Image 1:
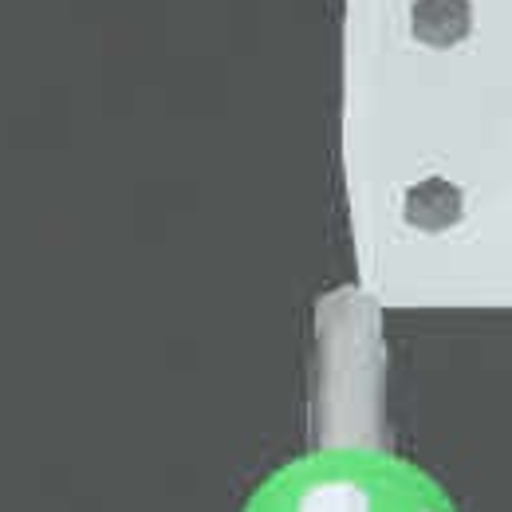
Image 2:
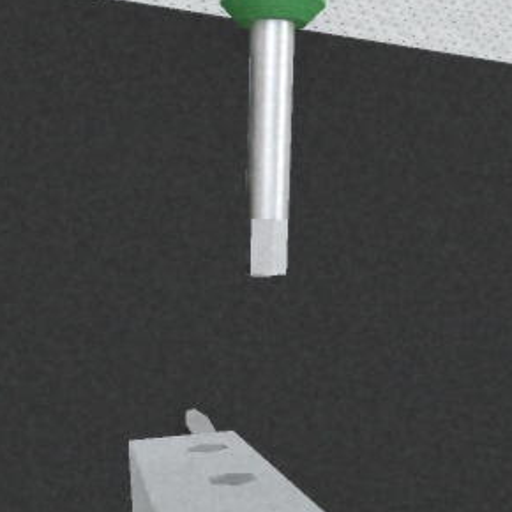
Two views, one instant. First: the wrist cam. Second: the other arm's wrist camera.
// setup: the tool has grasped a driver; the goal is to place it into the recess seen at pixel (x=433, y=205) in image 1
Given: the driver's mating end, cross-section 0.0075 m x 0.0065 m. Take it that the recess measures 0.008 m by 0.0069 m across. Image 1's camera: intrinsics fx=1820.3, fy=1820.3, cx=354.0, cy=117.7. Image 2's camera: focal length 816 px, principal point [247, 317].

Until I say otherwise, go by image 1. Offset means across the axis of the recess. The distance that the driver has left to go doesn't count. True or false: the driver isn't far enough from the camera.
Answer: True
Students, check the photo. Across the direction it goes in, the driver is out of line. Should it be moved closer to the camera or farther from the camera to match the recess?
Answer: Farther
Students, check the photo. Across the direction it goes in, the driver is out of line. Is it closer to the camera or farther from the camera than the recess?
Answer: Closer
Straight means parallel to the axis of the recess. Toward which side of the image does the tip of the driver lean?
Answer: Right
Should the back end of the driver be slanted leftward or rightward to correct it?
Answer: It should be slanted rightward.
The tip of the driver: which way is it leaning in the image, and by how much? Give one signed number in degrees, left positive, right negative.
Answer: -2°
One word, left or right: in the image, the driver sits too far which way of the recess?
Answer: left
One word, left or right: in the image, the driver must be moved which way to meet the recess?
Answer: right
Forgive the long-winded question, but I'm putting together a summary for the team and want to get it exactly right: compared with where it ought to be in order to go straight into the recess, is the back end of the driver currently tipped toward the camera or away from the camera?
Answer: Toward
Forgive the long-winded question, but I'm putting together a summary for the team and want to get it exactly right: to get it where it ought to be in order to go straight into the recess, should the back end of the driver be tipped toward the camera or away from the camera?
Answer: Away
